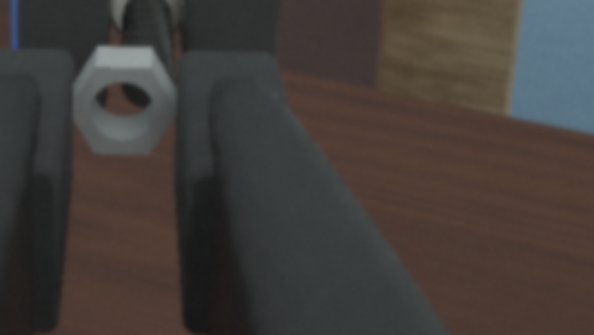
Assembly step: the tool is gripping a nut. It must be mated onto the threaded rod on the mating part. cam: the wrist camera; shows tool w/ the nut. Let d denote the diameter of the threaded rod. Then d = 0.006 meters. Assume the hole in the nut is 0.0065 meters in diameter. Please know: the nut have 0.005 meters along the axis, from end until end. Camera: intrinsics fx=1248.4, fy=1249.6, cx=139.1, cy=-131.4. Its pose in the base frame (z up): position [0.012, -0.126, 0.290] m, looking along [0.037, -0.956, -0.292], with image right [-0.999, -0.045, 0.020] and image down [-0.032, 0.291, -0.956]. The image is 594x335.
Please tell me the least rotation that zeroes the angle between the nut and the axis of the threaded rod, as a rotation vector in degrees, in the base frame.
[1, 0, 1]

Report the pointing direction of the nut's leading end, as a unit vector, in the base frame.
[0.03, -1.00, -0.02]

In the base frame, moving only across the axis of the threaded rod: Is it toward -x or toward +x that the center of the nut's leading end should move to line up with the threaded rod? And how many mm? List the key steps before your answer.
Move to the right ≈ 2.6 mm, along [-1.00, -0.05, 0.02]
Move away from the viewer ≈ 0.1 mm, along [-0.02, 0.03, -1.00]
x: 2.6 × -1.0 + 0.1 × -0.02 = -2.6 mm
Answer: 2.6 mm -x

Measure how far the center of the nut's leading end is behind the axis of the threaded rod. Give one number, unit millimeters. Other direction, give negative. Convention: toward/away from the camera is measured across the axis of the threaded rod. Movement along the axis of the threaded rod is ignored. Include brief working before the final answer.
Leading end at [124, 88], threaded rod at [148, 85]
Gap along the axis ≈ 1.2 mm
Pushed straight on, it lands at [124, 83]
Its miss has a component of 1.3 px toward the viewer
Scale that way ≈ 8.72 px/mm
Offset = 1.3 / 8.72 = 0.1 mm
Answer: -0.1

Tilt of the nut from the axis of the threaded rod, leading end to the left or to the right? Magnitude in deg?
1° right

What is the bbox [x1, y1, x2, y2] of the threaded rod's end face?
[121, 59, 175, 110]

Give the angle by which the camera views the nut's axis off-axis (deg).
26

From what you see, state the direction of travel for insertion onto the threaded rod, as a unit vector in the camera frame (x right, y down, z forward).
[0.00, -0.26, 0.96]

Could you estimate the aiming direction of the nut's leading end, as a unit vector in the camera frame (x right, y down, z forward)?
[0.02, -0.28, 0.96]

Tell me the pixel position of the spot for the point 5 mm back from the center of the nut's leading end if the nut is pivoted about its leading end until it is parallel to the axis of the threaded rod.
[123, 110]
